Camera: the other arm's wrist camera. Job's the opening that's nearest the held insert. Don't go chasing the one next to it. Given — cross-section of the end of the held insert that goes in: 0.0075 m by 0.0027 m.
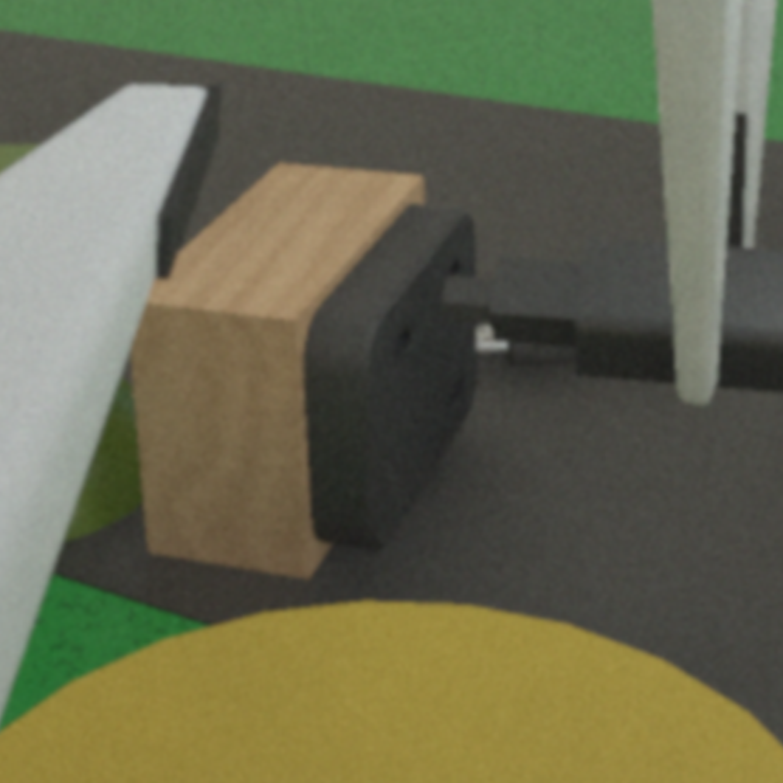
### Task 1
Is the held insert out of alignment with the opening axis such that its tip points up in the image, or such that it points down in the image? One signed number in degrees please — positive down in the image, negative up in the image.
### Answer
2

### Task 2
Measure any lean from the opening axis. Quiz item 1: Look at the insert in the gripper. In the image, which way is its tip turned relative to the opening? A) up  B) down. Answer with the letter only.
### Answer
B

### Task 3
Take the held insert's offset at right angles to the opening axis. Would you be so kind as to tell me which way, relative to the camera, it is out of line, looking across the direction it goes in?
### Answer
Toward the camera

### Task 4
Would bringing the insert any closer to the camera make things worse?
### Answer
Yes

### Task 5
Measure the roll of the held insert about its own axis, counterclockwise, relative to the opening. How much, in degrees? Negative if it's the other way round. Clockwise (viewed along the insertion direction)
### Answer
24

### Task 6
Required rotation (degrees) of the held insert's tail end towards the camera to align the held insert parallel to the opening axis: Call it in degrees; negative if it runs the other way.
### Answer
8

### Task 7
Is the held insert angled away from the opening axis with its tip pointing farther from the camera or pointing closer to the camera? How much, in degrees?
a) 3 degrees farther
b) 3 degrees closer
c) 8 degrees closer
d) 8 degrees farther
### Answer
c

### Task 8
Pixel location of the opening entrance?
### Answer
(402, 341)

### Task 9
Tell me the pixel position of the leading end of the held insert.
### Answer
(445, 294)

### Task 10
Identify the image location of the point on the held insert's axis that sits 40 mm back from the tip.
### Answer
(723, 316)

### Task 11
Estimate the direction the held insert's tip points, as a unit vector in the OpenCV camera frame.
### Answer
[-0.98, -0.06, 0.20]

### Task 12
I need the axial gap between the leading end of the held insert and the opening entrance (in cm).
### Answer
0.66 cm
